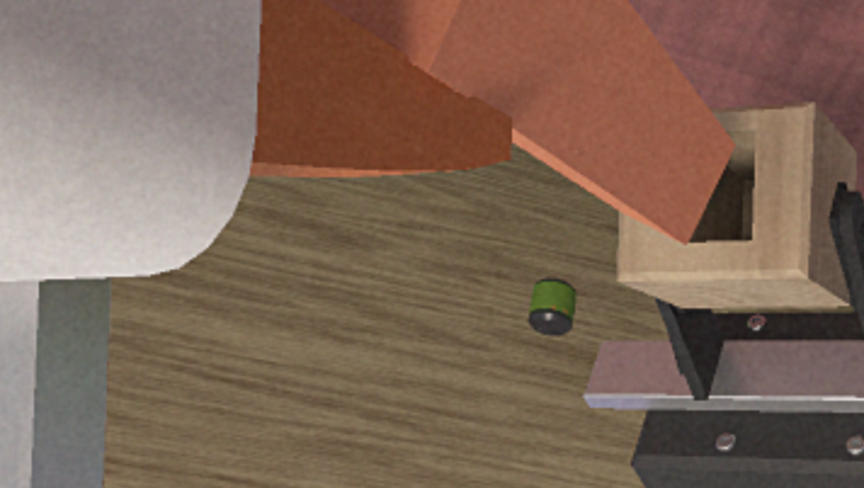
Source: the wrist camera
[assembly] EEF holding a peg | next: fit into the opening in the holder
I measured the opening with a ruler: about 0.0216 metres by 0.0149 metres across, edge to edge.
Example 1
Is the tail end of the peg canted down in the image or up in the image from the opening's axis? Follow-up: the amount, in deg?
down, 4°
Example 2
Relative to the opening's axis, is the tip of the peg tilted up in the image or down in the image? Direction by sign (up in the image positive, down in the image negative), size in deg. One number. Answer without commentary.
4
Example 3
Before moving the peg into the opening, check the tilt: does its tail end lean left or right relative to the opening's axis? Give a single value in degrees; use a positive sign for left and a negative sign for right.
-10
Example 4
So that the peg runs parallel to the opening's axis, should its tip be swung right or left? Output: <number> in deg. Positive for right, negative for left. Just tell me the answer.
10
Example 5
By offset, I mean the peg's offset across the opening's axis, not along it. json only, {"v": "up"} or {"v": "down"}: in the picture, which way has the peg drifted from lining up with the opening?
{"v": "down"}
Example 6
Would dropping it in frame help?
No
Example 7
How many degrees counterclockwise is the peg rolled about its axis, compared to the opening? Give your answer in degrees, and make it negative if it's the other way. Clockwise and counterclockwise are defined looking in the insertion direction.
-26
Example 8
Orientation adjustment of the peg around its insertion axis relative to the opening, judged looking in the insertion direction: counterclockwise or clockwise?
counterclockwise
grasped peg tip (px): [678, 179]
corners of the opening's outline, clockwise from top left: [685, 133], [756, 129], [752, 240], [682, 242]
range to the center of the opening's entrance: 23.6 cm
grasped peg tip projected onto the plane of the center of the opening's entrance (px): [709, 199]
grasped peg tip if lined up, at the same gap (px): [688, 165]
